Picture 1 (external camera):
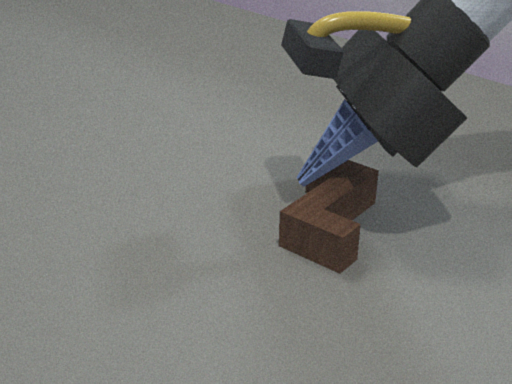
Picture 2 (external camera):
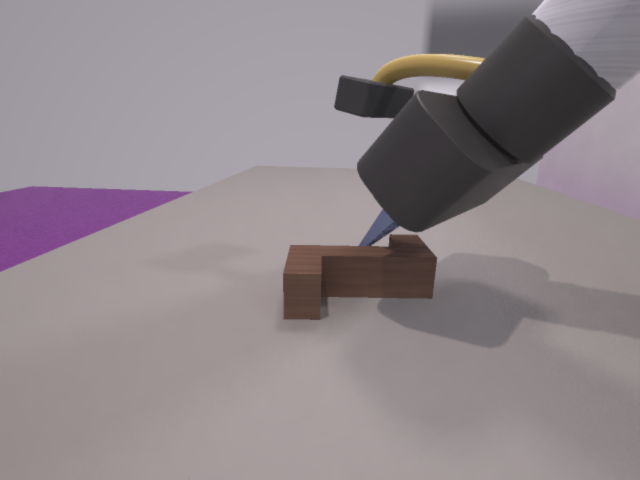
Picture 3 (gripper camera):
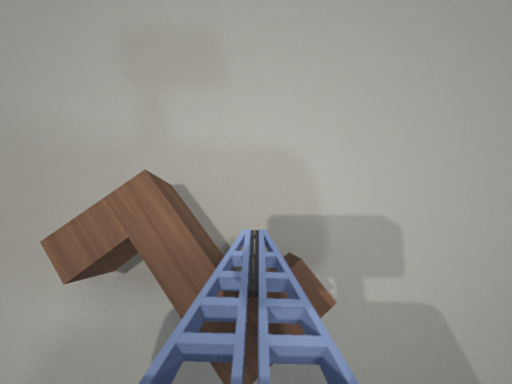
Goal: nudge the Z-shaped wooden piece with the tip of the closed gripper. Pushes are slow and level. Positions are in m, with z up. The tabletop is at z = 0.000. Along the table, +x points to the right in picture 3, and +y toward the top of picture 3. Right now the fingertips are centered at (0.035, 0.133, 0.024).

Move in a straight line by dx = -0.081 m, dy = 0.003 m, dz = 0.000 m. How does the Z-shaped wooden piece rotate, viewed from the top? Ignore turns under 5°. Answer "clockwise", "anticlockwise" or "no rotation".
anticlockwise

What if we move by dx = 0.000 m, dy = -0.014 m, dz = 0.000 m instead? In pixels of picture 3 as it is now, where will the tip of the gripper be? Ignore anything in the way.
(254, 260)
